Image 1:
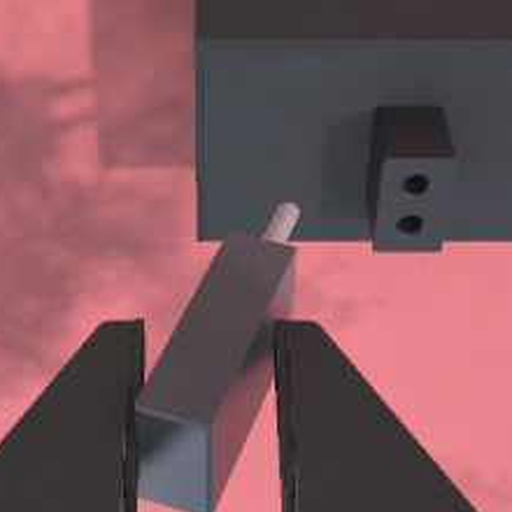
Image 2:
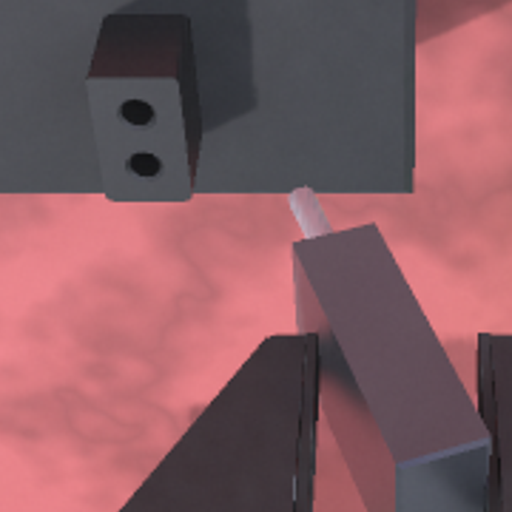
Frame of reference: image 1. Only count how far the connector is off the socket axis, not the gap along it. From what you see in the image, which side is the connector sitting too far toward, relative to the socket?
The left
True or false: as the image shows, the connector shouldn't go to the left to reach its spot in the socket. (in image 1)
True
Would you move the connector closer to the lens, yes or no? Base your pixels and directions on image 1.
No
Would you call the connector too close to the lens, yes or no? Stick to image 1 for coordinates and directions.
Yes
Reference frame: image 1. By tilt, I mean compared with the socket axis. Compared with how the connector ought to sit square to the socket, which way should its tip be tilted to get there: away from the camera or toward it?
Toward it
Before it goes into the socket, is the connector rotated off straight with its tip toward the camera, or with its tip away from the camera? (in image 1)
It's rotated with its tip away from the camera.
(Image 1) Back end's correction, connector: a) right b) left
a
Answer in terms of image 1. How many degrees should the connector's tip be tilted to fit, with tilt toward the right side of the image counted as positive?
-20°
